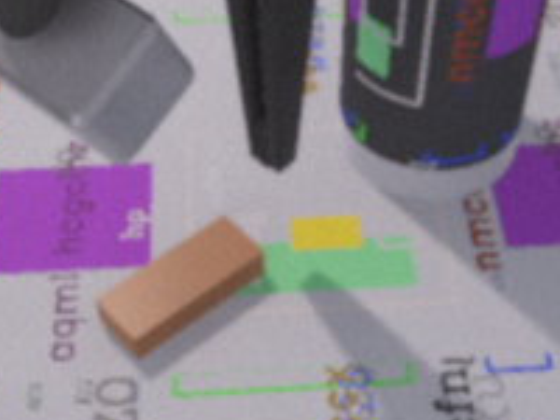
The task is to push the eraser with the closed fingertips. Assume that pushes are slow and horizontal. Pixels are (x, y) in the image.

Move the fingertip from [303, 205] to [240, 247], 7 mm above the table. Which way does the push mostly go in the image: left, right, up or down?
left

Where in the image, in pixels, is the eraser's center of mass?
[182, 284]

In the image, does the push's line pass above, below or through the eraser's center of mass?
Through it

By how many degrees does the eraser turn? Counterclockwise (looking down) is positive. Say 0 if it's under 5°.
0
